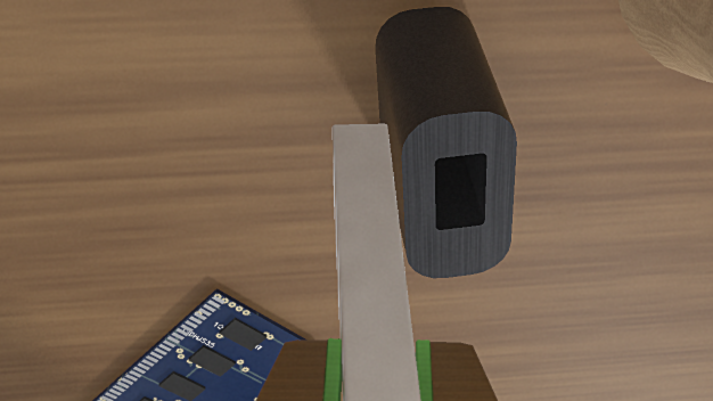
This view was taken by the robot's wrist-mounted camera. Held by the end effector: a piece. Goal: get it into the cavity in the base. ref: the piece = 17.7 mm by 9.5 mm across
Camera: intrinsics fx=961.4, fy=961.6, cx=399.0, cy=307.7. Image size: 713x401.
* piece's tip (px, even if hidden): (359, 165)
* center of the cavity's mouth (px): (460, 192)
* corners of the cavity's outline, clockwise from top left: (434, 158), (487, 152), (484, 224), (435, 230)
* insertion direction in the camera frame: [-0.14, -0.70, 0.70]
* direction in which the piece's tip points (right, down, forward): [-0.08, -0.70, 0.71]
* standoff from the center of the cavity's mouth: 16 mm
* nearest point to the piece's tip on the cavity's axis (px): (475, 242)
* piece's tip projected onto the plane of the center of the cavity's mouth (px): (350, 115)
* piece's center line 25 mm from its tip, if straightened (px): (377, 258)
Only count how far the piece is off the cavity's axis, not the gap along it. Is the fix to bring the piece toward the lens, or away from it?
Away from the lens, 25 mm.
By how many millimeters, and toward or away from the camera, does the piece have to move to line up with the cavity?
25 mm away from the camera.
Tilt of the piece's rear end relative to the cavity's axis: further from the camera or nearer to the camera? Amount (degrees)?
nearer, 1 degree
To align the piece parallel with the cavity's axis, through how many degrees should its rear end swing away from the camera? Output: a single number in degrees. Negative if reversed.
1
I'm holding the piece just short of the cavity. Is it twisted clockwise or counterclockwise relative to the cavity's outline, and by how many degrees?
Clockwise, 4 degrees.
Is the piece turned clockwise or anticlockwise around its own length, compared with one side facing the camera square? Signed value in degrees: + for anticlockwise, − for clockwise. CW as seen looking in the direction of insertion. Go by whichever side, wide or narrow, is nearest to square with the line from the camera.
-4
